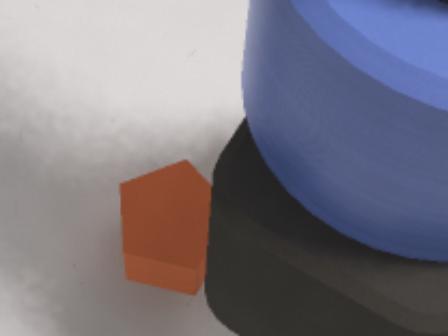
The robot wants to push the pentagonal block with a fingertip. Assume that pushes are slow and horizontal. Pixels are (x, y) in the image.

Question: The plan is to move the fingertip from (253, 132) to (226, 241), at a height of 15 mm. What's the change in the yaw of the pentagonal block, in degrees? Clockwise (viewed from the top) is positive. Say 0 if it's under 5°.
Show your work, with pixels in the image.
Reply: In the image, it goes mostly down.
The center of mass is at (172, 228).
The push's line passes right of the center of mass.
Pushing down, right of the center of mass, turns it clockwise.
Answer: 33
